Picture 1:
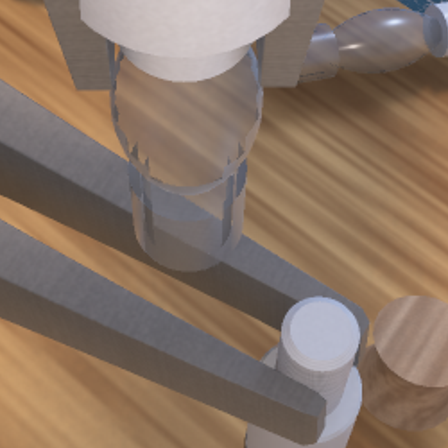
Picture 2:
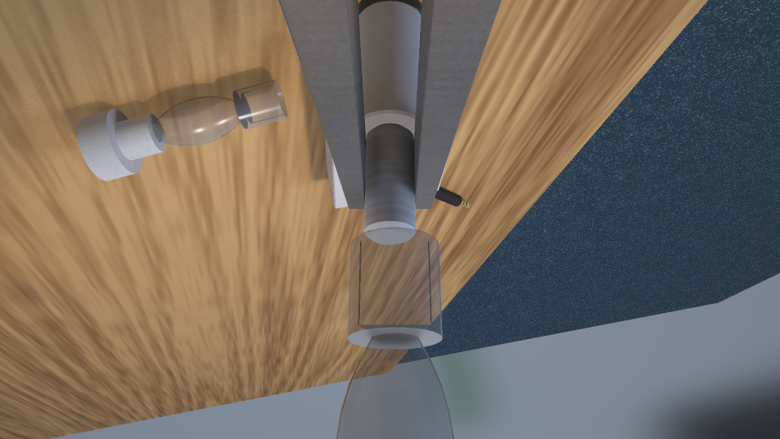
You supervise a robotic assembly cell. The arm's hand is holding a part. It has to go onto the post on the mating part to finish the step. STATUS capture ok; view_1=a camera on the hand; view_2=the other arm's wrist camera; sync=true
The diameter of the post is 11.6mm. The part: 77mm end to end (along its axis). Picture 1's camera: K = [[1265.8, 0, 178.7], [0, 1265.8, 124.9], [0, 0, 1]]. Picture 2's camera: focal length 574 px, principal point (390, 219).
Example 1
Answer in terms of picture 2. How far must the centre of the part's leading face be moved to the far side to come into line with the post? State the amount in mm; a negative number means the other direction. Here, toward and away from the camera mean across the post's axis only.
23.0
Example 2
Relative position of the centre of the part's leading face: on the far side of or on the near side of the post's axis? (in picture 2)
near side
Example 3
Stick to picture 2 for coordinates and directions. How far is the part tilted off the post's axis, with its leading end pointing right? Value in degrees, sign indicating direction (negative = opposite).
0
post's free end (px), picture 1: (321, 330)
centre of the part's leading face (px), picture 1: (188, 221)
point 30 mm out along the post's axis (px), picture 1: (341, 247)
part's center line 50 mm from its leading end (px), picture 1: (185, 28)
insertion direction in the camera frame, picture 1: [0.01, 0.49, 0.87]
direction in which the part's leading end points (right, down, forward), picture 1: [0.01, 0.49, 0.87]
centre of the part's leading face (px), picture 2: (394, 244)
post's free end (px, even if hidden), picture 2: (390, 236)
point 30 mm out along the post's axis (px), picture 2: (390, 374)
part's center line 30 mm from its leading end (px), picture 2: (395, 422)
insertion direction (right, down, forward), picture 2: [0.00, -0.91, 0.42]
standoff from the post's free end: 11.3 mm
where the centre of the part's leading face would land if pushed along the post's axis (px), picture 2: (394, 188)
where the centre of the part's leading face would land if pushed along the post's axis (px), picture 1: (189, 253)
